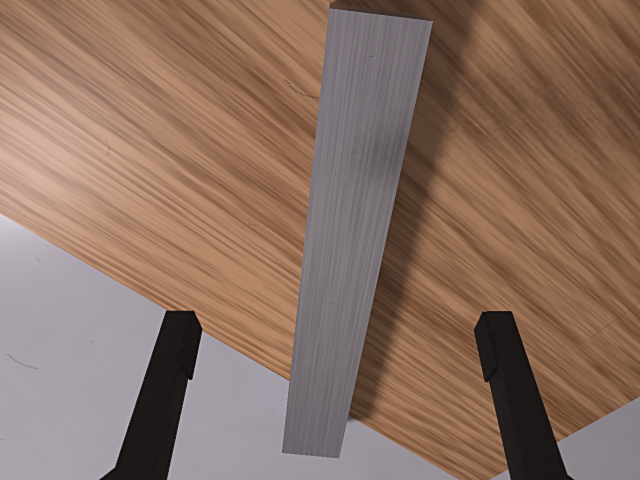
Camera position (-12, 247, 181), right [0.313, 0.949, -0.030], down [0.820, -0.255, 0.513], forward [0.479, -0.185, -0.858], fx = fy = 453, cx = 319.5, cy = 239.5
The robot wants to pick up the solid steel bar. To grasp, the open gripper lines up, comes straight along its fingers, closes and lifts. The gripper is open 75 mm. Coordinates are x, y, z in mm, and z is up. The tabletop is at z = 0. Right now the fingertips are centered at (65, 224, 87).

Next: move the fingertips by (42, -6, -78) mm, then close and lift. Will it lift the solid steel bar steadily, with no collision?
Yes

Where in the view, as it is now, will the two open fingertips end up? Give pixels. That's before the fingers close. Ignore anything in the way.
(269, 278) and (431, 278)

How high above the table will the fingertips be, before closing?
9 mm

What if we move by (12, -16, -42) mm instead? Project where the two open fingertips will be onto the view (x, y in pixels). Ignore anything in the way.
(203, 276) and (406, 276)

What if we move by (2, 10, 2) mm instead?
(233, 323) and (517, 324)

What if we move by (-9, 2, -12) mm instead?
(203, 267) and (469, 266)

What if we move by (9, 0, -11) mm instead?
(221, 319) and (472, 320)

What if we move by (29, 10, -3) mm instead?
(273, 375) and (524, 377)

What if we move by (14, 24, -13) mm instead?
(303, 306) and (556, 307)
